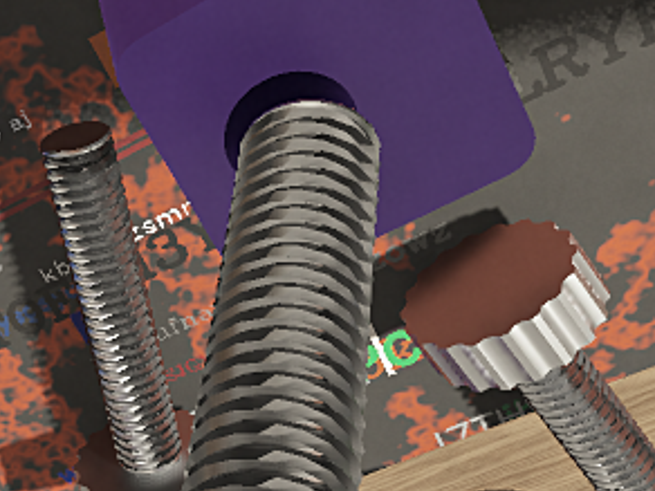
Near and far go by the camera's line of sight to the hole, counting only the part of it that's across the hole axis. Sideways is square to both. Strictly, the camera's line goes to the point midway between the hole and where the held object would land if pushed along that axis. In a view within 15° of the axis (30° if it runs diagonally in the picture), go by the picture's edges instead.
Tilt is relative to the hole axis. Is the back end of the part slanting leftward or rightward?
It slants leftward.
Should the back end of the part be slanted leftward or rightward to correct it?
It should be slanted rightward.
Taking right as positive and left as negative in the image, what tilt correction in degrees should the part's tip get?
-20°
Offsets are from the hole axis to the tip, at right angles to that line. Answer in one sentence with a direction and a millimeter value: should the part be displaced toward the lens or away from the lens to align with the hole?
It should be displaced 2 mm away from the lens.
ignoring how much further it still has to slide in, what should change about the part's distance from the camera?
make it farther
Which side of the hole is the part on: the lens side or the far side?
the lens side
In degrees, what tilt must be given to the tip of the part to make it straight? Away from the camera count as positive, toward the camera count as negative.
+8°
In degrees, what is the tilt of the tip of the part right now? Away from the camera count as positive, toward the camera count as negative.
-8°
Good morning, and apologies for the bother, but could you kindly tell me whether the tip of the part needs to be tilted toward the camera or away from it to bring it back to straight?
Away
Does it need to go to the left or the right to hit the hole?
left
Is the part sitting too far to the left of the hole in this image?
No
